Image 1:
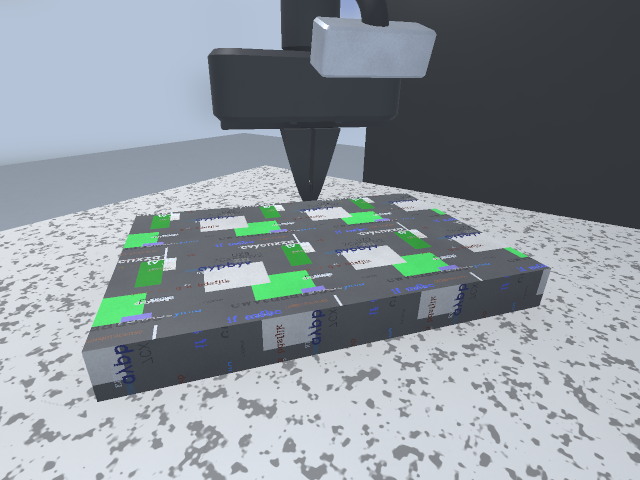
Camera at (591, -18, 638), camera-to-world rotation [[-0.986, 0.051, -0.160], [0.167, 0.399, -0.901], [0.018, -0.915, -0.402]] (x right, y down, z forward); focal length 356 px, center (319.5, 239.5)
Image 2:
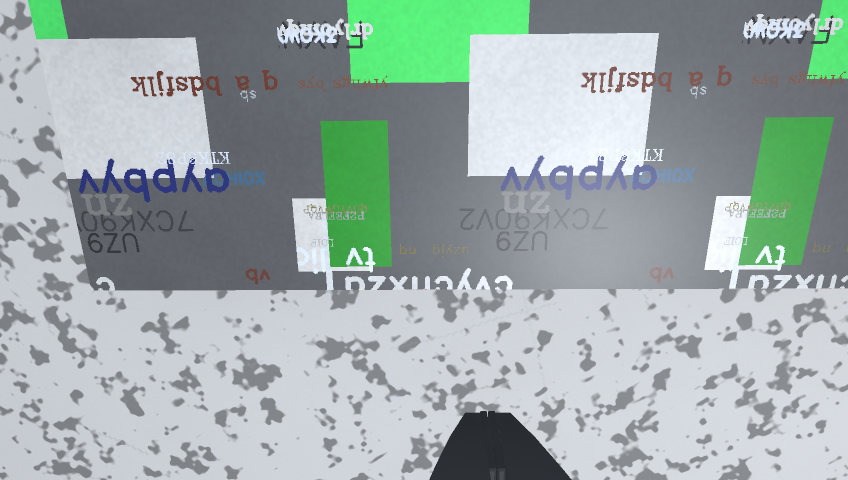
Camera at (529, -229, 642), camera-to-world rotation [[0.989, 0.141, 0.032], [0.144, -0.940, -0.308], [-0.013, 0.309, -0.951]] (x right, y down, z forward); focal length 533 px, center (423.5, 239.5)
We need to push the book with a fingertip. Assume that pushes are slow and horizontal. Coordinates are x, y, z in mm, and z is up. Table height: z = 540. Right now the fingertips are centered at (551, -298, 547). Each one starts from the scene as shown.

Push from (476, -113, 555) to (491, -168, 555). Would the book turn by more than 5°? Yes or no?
Yes

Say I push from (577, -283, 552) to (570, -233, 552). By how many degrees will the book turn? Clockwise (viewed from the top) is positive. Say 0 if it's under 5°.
0

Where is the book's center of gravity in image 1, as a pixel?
(314, 255)

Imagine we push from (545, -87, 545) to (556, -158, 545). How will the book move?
It slides along with almost no turn.

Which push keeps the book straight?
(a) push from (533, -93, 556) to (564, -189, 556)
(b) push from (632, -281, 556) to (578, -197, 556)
(a)
